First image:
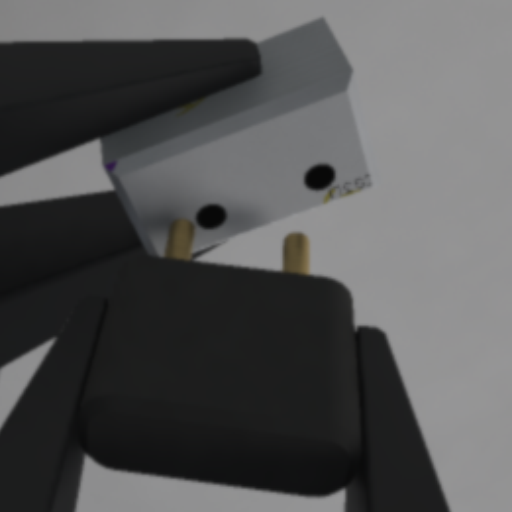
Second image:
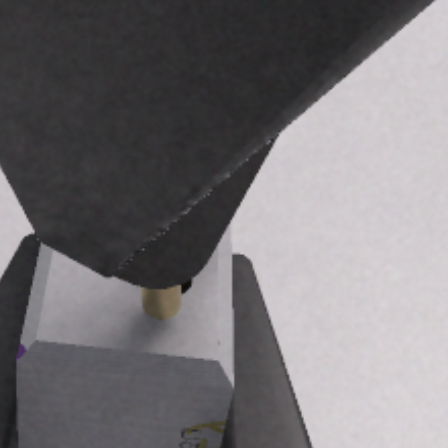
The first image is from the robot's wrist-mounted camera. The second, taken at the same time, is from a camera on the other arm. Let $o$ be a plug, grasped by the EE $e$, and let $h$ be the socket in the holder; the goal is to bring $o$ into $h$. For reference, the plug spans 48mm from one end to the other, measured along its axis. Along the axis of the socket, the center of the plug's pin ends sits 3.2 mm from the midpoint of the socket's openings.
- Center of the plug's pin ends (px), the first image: x=239, y=234
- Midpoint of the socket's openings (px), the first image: x=264, y=197
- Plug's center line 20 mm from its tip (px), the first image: x=231, y=312
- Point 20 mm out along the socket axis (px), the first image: x=290, y=275
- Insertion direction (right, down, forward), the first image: [-0.10, -0.66, 0.75]
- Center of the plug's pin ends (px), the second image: x=198, y=240
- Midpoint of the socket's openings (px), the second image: x=172, y=222
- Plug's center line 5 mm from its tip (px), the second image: x=198, y=214
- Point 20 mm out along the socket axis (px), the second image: x=189, y=89
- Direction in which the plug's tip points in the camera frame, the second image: [0.12, 0.61, 0.78]
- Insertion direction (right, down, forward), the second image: [-0.02, 0.75, 0.66]
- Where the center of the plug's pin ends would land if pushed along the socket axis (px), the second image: x=195, y=259
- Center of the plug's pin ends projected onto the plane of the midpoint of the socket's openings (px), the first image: x=236, y=222
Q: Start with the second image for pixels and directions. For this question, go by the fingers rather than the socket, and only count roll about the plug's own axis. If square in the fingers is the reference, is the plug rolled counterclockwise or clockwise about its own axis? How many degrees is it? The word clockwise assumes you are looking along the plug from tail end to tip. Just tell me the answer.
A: Clockwise, 1°
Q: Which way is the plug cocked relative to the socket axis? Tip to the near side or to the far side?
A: Far side
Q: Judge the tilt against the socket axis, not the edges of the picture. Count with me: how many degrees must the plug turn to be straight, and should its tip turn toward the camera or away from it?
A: 12 degrees, toward the camera.
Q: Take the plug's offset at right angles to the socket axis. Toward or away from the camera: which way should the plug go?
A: Away from the camera
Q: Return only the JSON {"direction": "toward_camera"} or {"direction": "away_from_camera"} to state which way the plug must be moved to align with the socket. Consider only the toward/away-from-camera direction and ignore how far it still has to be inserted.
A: {"direction": "away_from_camera"}
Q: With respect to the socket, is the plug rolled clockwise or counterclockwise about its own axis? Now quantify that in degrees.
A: Clockwise, 24°
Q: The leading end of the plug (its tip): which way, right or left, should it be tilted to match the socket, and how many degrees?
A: Left, 6°
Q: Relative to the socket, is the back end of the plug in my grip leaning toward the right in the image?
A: No
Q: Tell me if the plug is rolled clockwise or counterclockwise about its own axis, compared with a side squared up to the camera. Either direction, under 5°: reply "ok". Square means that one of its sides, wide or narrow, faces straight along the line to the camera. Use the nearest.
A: Clockwise
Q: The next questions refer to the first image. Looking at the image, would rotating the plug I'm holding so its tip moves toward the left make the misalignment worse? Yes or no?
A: No
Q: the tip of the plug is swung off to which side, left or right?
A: right
